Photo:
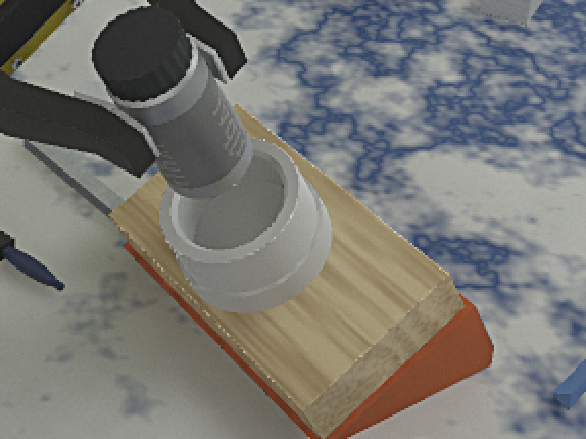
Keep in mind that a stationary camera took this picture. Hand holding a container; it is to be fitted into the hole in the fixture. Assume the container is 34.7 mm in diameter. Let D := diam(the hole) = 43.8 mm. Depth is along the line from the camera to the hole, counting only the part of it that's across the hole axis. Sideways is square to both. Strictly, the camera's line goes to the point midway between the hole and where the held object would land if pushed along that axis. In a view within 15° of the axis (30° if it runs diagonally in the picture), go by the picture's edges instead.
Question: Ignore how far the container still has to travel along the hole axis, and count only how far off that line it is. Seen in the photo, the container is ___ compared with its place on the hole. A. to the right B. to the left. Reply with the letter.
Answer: A
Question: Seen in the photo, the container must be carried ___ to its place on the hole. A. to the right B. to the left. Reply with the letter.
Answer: B
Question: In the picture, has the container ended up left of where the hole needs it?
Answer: No
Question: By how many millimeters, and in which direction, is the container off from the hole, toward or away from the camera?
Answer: 3 mm toward the camera
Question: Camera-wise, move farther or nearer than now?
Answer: Farther
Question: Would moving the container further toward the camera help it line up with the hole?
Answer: No
